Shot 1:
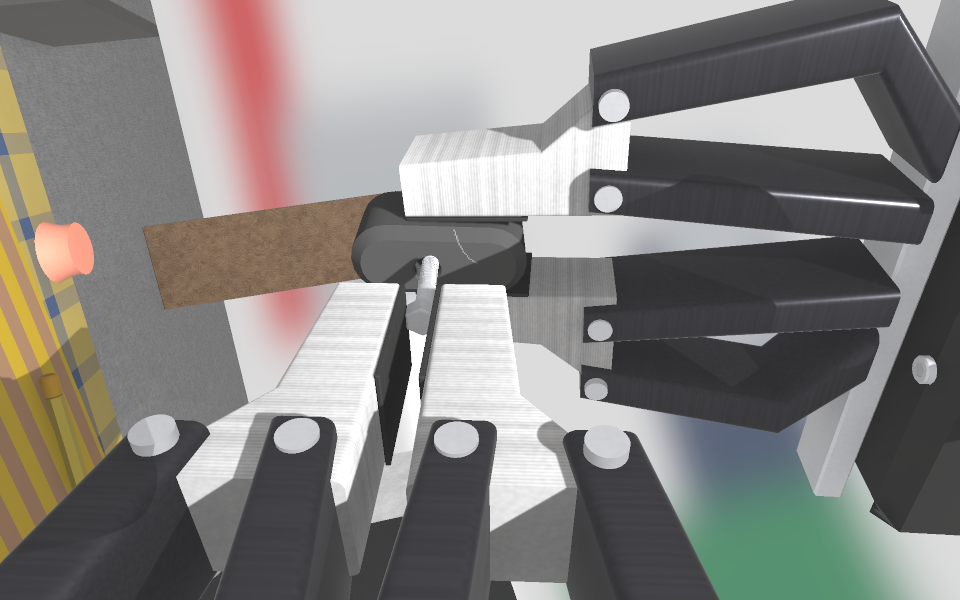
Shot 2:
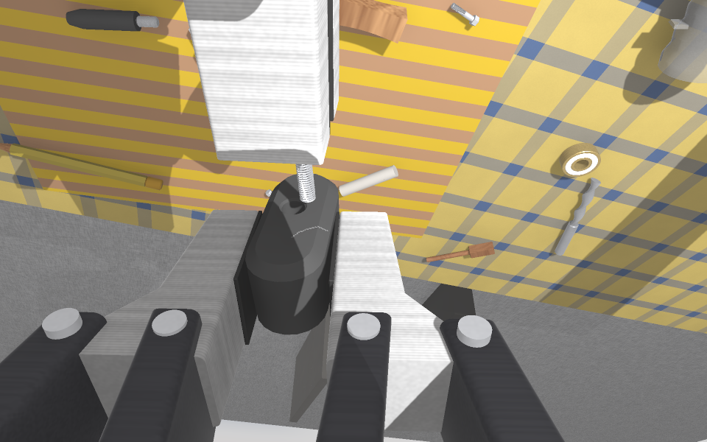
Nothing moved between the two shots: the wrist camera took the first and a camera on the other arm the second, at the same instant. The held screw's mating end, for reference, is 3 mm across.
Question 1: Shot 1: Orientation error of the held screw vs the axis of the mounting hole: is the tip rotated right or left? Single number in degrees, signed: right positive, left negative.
0.7

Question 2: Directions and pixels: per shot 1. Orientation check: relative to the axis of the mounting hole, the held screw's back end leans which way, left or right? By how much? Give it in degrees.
Left, 0.7°

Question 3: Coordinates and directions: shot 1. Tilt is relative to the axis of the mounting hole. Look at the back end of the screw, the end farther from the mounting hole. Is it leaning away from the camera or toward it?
Away

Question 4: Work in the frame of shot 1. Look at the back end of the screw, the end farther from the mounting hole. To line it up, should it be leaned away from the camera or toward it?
Toward it

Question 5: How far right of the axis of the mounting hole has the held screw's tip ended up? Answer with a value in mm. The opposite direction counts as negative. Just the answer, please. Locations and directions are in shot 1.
1

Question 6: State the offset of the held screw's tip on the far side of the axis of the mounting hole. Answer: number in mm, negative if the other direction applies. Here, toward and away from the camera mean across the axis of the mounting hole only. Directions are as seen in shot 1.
-3

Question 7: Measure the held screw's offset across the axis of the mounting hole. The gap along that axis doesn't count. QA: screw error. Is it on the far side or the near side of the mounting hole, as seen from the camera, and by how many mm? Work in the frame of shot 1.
Near side, 3 mm
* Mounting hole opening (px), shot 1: (426, 269)
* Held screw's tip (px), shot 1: (430, 262)
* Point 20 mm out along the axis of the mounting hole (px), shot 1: (417, 337)
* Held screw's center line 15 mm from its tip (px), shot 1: (422, 314)
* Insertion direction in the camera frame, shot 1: [0.00, -0.56, 0.83]
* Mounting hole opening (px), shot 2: (293, 206)
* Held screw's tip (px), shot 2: (307, 198)
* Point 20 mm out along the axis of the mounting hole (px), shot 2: (282, 110)
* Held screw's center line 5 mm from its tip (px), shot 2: (305, 175)
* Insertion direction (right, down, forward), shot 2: [0.01, 0.78, 0.63]
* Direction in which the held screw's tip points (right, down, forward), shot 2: [0.04, 0.79, 0.61]
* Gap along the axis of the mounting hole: 3 mm
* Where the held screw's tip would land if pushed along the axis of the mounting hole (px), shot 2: (308, 210)
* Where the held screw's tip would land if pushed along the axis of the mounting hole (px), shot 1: (431, 254)

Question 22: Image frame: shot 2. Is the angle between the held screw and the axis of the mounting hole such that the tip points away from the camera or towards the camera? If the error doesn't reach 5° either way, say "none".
none

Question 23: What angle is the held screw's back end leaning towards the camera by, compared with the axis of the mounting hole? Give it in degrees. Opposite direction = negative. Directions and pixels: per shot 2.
-1.3
